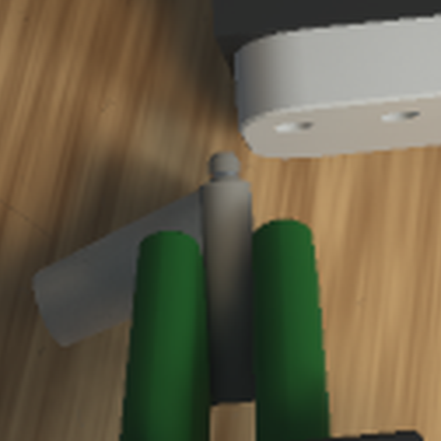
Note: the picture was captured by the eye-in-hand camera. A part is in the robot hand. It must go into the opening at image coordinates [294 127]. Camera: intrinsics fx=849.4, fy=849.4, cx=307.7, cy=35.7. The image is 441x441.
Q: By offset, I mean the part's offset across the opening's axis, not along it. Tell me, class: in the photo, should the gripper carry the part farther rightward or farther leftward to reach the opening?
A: It should carry it farther rightward.
